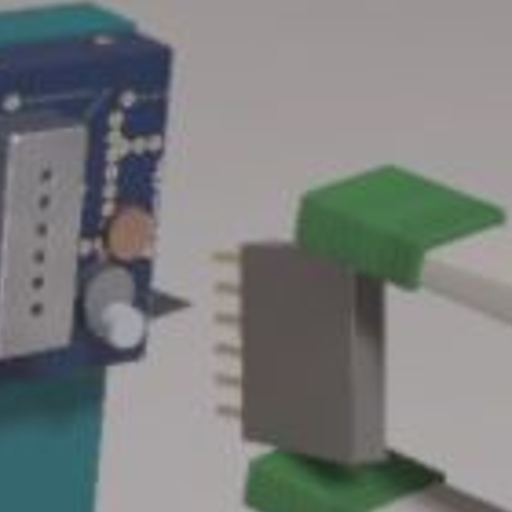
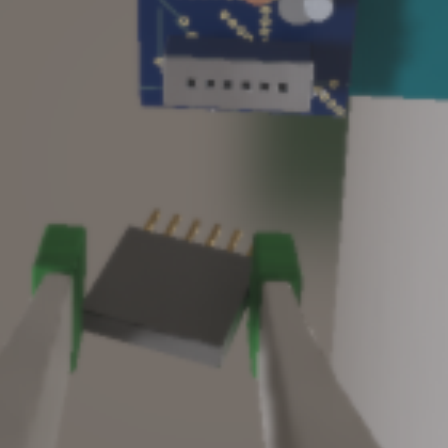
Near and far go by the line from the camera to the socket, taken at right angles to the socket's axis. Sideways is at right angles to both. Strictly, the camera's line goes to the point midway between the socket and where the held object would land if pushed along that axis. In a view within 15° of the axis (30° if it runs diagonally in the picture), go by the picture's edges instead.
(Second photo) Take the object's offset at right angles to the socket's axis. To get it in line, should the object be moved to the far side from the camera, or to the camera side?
To the camera side, 2.6 mm.
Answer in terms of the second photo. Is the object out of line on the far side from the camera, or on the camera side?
On the far side from the camera, 2.6 mm.
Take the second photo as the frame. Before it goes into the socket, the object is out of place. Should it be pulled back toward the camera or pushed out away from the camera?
Pulled back
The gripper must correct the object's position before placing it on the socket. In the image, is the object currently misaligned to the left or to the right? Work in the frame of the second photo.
To the left
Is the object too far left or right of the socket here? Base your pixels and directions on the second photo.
left
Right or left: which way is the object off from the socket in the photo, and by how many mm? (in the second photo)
Left, 2.6 mm
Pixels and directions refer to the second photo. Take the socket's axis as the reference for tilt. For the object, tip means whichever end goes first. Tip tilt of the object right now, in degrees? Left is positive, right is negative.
-14°
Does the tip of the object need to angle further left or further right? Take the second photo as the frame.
Further left
